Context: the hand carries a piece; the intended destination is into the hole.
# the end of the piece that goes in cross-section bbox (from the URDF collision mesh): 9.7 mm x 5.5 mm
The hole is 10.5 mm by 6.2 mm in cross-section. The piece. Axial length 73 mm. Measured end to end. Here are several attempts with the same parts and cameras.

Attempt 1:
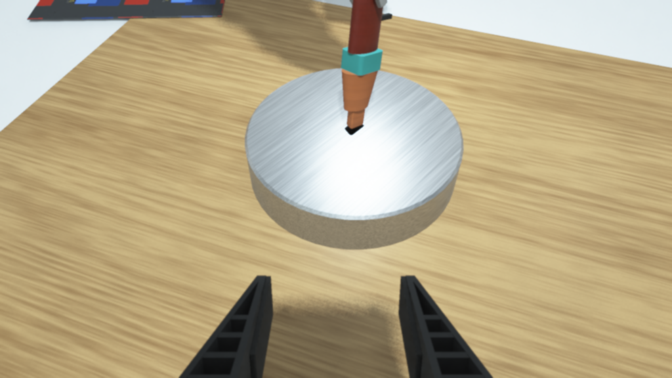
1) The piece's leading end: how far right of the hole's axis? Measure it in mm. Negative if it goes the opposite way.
0.2
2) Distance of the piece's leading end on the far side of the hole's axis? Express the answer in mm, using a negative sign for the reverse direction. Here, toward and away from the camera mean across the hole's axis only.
-3.5
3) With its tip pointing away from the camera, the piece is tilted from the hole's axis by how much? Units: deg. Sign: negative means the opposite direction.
-15.7
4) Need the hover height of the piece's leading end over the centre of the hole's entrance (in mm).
5.5 mm

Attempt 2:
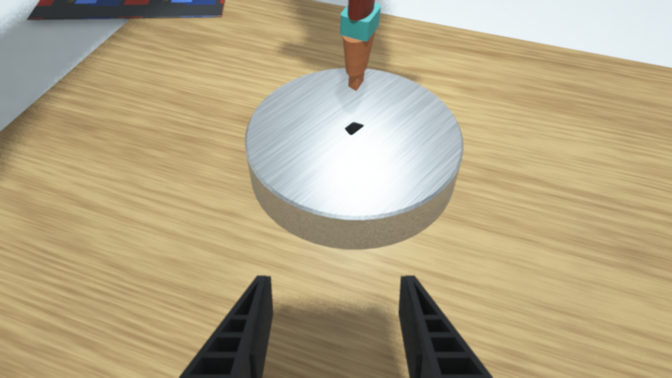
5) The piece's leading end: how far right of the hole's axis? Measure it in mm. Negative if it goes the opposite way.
0.0
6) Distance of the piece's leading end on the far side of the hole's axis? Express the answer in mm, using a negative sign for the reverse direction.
0.1
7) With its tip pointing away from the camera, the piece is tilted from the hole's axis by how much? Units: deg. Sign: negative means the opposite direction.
-0.1
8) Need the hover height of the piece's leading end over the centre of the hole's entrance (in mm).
29.0 mm

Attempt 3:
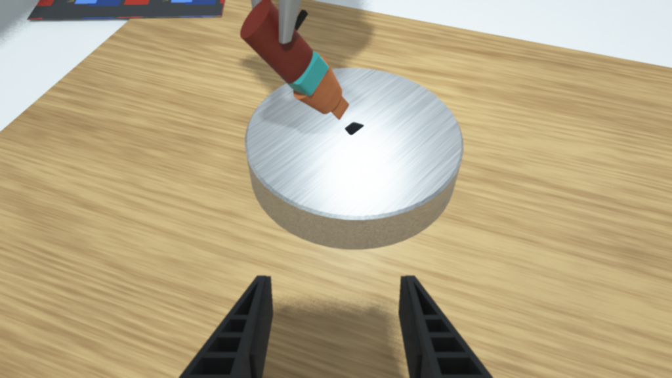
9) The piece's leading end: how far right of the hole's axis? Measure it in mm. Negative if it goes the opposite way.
-6.7
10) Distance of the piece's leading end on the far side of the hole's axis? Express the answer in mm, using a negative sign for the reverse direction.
-8.3
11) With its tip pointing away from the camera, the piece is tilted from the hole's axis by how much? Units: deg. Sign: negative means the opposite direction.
17.3
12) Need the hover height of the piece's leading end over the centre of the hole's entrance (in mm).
18.7 mm

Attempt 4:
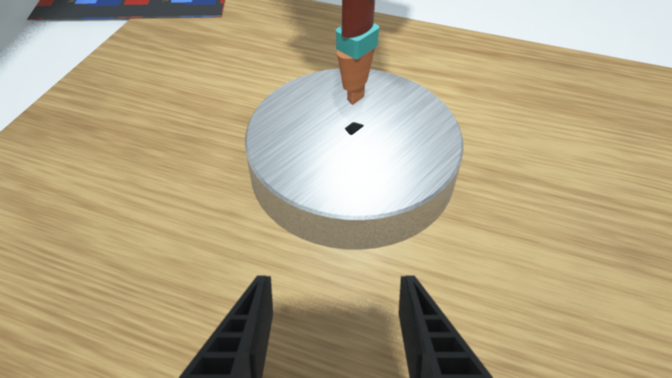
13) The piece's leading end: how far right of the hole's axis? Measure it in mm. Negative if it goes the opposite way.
0.0
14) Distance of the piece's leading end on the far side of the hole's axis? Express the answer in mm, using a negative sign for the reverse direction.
0.0
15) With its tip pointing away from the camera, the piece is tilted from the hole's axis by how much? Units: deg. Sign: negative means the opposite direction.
0.0
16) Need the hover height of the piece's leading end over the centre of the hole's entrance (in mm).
19.9 mm

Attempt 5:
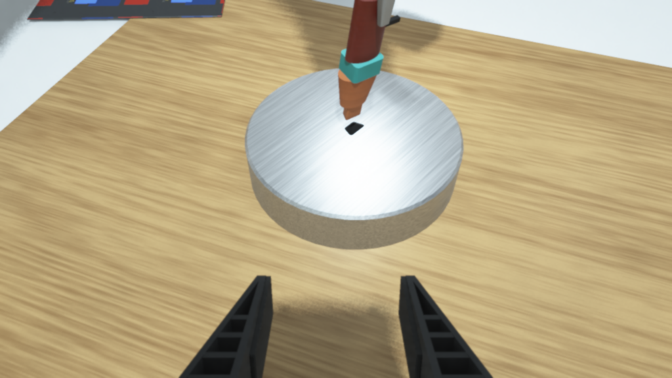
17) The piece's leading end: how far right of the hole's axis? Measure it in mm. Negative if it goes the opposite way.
-1.9
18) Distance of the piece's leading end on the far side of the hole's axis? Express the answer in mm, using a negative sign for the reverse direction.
0.1
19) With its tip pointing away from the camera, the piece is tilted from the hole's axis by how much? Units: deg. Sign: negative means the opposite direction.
5.5
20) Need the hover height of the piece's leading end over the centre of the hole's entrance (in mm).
9.3 mm

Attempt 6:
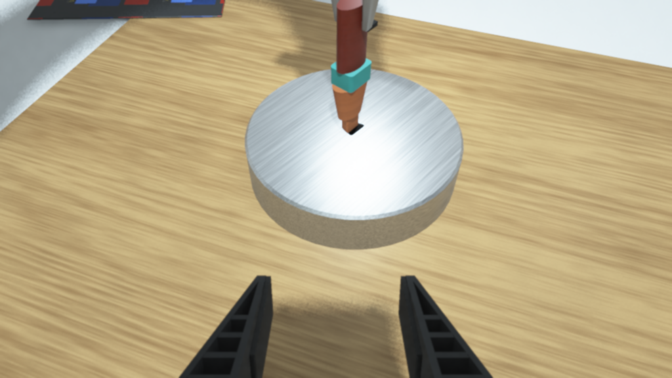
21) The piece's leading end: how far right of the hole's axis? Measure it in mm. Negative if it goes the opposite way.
-2.4
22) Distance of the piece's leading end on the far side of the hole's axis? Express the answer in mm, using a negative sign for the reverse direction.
-0.2
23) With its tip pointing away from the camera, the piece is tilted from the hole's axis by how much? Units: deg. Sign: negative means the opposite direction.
0.0
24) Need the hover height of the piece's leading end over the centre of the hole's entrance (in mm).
0.7 mm

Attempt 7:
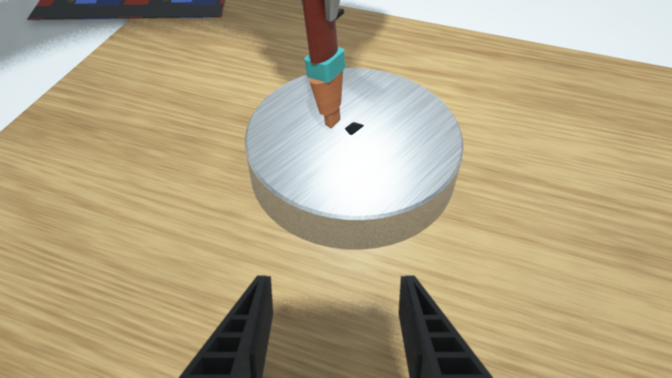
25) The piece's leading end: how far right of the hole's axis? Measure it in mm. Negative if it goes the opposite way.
-11.5
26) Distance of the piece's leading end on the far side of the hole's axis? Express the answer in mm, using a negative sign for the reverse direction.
-1.9
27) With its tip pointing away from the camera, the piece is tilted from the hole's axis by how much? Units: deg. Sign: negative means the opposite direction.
-5.4
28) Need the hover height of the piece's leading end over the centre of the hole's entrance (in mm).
4.9 mm

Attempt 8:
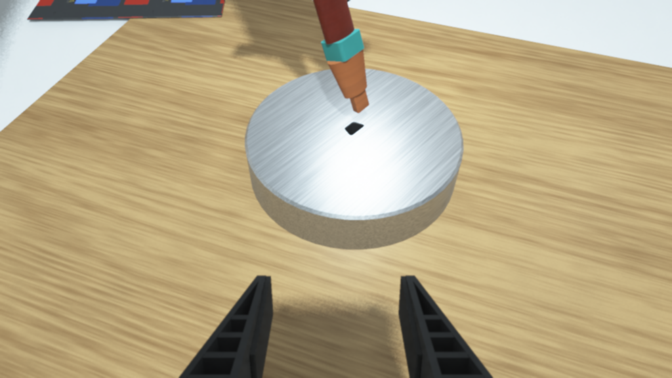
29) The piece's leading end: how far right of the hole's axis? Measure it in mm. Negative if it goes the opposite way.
3.3
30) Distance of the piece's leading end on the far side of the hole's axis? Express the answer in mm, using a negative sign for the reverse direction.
3.6
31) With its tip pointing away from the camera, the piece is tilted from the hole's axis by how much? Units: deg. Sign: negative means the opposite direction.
-13.5
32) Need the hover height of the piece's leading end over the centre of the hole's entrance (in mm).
10.6 mm
